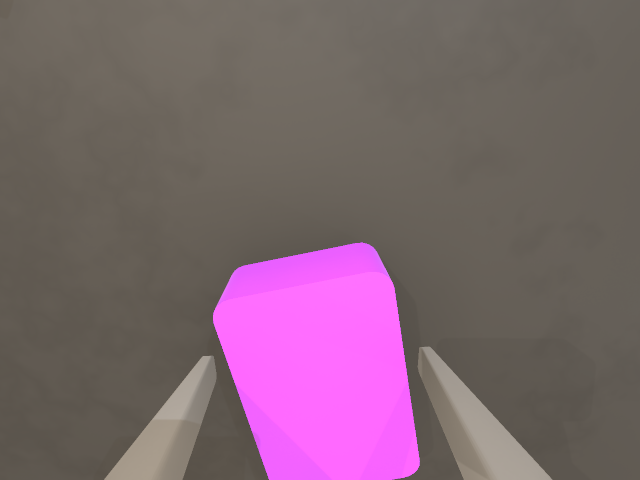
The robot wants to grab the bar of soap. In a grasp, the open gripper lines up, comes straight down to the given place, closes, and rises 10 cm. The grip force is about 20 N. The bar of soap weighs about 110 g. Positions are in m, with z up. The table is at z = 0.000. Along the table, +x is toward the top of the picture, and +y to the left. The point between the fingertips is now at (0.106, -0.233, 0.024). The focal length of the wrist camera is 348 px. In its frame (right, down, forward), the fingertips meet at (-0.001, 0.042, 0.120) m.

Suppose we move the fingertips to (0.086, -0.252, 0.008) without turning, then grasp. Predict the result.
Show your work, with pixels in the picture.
Open fingertips: (277, 378) and (448, 371)
Their height above the table: 0.008 m
Way in: a finger hits the bar of soap at (272, 406).
Answer: A finger hits the bar of soap on the way in.

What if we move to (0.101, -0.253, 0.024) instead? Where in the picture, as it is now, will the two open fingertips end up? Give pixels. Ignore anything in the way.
(275, 377) and (474, 368)

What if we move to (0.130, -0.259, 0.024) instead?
(289, 302) and (504, 293)
